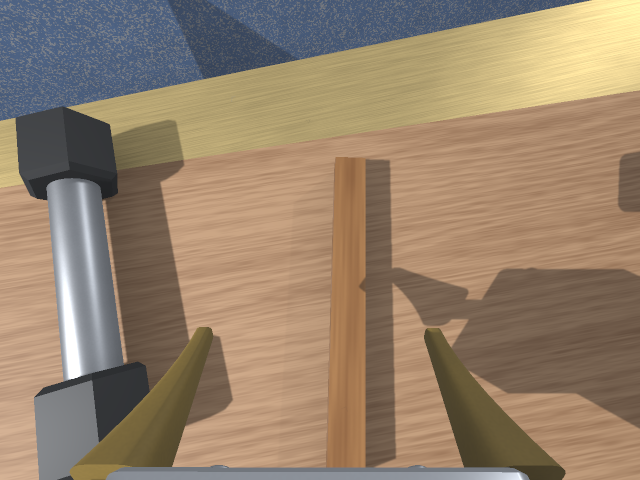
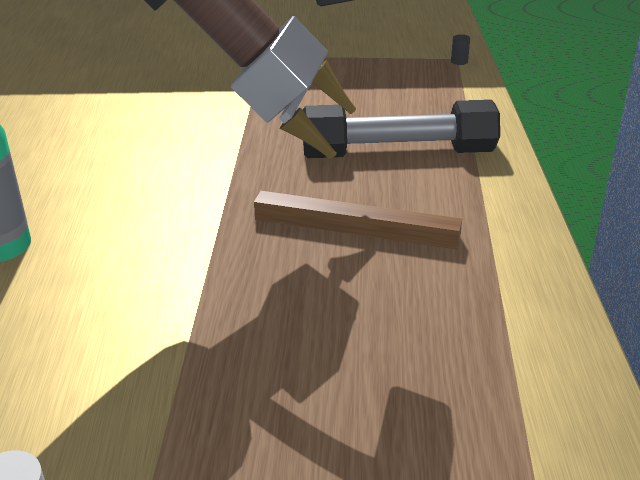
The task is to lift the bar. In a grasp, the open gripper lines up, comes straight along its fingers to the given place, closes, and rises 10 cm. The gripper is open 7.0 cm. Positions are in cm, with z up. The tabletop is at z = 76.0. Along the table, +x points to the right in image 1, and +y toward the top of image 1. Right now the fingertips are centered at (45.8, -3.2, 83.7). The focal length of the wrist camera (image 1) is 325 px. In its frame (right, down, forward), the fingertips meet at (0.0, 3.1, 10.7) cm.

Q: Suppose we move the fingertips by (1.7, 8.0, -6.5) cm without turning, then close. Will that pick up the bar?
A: Yes.
